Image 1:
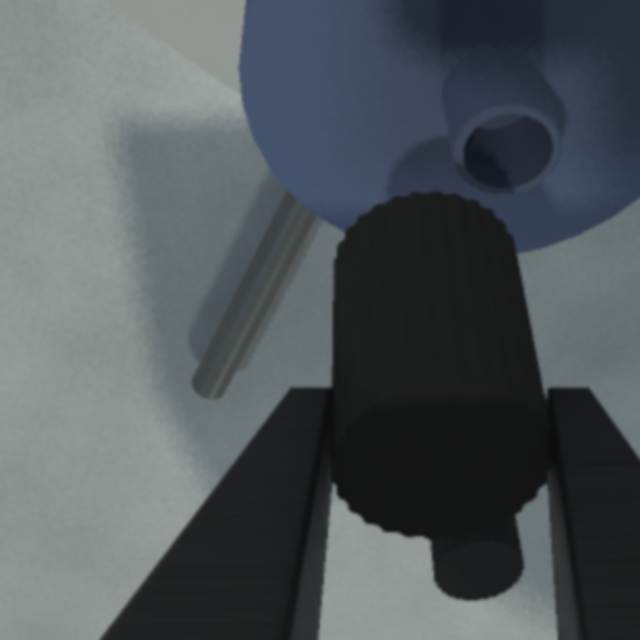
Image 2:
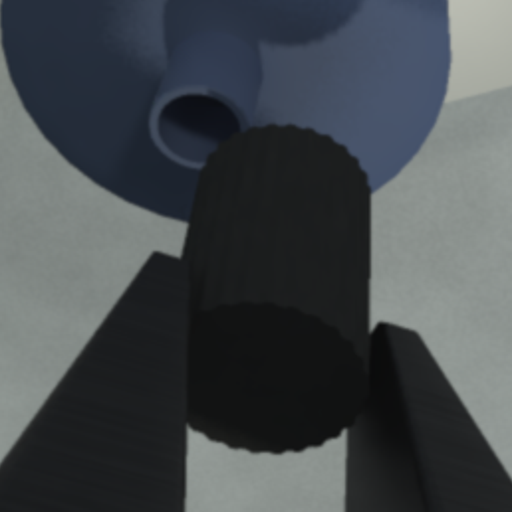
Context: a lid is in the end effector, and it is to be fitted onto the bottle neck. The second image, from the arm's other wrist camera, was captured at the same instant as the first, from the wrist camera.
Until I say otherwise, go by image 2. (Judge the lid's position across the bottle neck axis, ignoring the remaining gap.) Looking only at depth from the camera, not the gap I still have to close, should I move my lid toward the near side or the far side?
Toward the far side.

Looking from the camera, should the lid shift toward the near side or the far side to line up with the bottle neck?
Far side

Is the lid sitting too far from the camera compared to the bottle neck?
No

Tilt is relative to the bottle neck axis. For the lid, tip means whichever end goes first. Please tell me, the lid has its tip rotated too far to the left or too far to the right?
Too far to the left.

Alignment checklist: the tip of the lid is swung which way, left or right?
left

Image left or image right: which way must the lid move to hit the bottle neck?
Image left

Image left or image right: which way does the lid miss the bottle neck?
Image right

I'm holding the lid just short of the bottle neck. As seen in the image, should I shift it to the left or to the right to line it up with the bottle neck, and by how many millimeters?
To the left, 9.5 mm
